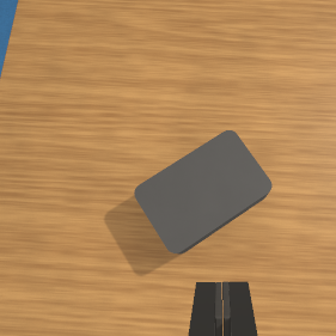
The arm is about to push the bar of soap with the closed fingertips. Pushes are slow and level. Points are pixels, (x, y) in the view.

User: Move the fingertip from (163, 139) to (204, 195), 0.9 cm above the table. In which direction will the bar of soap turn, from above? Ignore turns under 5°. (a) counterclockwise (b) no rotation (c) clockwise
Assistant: b
